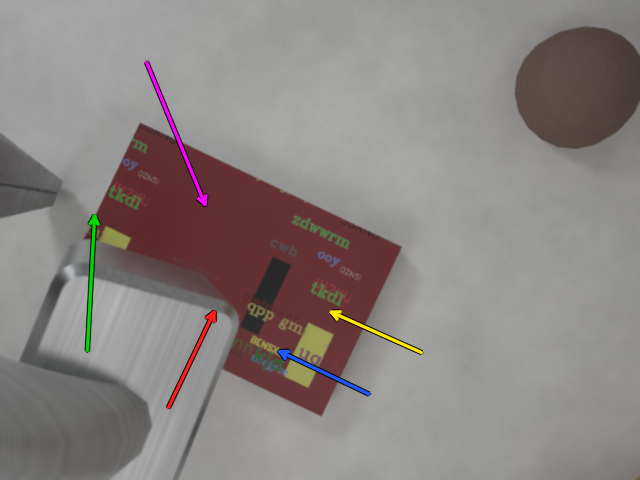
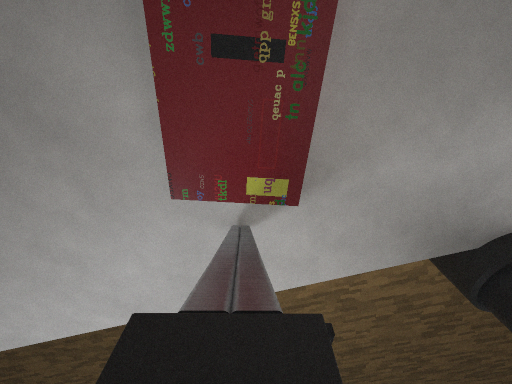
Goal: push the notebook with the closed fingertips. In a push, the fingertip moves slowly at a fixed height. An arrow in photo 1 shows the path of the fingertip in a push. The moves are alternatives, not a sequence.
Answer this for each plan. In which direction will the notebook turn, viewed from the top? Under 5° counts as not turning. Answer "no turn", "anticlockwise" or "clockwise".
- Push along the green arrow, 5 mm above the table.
clockwise
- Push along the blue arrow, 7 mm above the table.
clockwise
